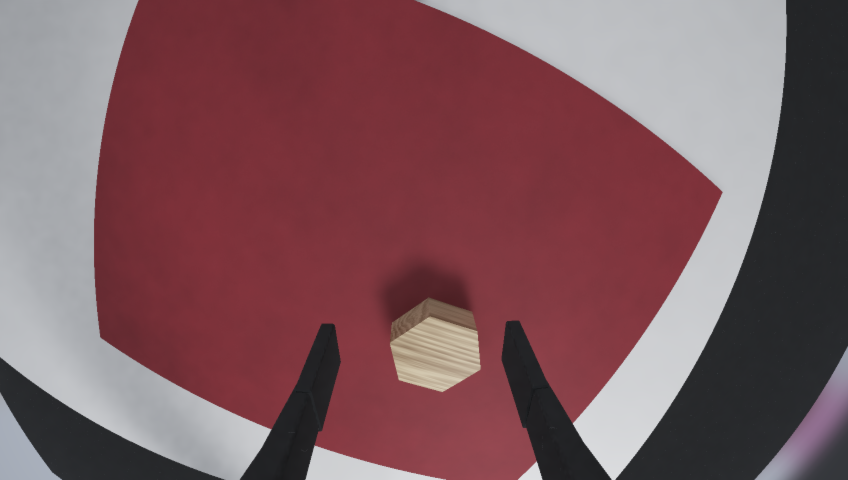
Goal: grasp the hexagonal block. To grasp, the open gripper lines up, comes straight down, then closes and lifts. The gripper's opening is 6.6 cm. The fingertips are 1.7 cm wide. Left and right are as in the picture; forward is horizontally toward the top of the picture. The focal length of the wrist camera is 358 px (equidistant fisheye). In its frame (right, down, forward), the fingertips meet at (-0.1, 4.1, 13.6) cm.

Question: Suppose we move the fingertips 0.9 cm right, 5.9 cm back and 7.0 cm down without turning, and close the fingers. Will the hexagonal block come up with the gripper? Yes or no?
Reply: Yes

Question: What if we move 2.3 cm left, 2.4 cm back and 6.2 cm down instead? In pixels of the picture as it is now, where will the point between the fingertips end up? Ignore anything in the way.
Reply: (379, 314)

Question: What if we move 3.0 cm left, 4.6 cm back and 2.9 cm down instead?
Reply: (364, 380)

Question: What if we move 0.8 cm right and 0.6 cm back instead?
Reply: (440, 354)

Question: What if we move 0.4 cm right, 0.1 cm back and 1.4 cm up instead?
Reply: (432, 369)

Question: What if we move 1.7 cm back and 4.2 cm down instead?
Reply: (420, 323)

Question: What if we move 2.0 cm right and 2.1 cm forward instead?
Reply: (475, 297)

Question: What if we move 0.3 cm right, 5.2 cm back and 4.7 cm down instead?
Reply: (425, 367)

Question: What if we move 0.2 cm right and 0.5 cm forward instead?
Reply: (426, 333)
